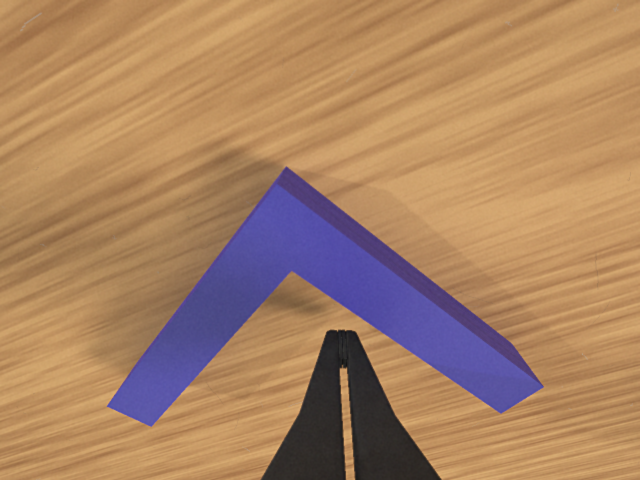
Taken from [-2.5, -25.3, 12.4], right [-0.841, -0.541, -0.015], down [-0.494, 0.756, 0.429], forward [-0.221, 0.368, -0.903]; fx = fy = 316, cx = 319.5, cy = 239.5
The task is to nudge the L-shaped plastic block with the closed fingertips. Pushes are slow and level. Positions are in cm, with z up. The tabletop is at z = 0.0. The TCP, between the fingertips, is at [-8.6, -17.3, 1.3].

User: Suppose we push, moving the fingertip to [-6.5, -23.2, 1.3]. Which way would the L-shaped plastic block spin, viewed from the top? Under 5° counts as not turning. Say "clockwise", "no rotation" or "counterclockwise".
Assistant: counterclockwise

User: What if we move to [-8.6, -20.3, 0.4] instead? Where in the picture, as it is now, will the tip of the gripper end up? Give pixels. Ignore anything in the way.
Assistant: [378, 275]
